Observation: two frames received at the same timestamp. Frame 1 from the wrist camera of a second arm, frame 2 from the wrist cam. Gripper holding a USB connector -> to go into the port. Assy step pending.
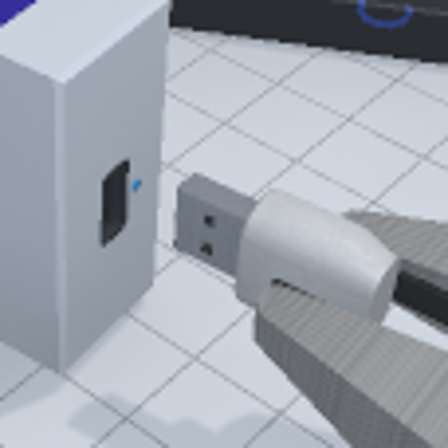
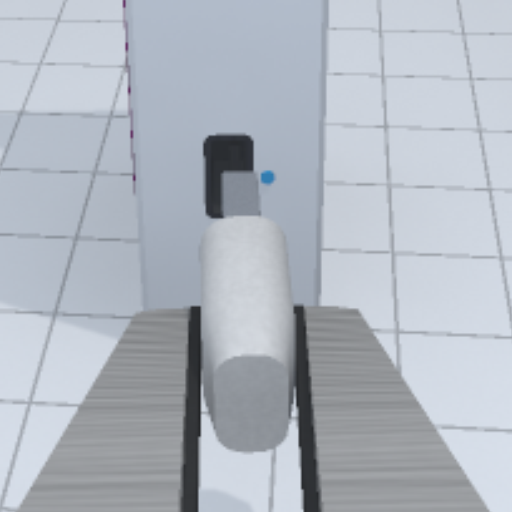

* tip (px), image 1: [183, 210]
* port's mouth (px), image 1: [114, 203]
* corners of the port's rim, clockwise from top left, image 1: [105, 180], [125, 162], [123, 224], [104, 242]
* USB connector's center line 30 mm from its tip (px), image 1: [369, 298]
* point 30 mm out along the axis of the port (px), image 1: [288, 289]
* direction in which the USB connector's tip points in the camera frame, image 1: [-0.80, -0.43, 0.42]
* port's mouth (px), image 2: [229, 177]
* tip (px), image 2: [240, 208]
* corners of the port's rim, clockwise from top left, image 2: [209, 140], [246, 139], [247, 213], [211, 213]
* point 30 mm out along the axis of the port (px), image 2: [232, 340]
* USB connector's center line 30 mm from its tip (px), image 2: [250, 392]
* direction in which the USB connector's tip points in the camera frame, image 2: [-0.02, -0.45, 0.89]
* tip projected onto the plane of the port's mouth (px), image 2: [238, 155]
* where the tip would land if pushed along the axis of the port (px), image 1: [120, 179]
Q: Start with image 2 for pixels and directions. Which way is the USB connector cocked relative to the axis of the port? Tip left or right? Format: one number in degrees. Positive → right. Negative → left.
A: -1
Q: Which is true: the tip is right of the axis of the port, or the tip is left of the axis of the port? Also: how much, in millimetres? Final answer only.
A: right, 1.4 mm
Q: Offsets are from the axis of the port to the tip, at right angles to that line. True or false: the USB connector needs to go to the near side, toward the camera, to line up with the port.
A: False
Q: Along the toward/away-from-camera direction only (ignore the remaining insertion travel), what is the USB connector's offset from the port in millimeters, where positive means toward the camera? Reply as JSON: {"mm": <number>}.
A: {"mm": 3.7}
